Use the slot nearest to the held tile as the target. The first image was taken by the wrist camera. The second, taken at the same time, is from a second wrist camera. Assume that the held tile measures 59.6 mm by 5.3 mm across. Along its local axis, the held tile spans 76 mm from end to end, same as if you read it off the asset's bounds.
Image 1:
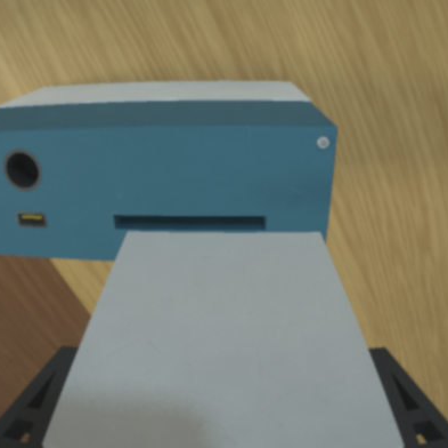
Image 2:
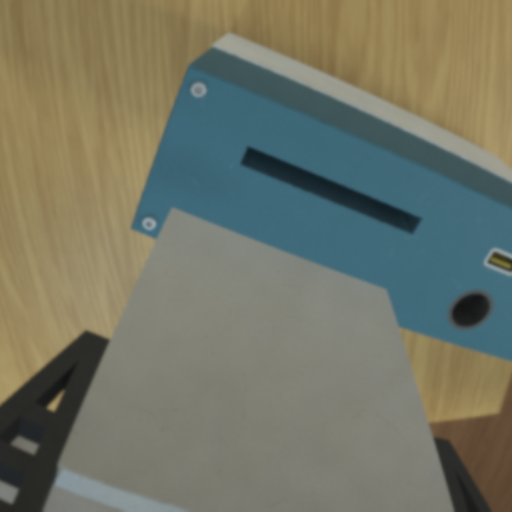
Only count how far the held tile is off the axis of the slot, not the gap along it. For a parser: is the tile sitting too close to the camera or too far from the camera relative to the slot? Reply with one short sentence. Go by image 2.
It is too far from the camera.
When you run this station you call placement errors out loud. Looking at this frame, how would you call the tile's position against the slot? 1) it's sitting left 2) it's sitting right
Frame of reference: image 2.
1
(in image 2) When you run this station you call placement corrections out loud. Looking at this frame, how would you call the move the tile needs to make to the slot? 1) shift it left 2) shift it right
2
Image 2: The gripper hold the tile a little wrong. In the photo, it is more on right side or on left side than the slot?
Left side
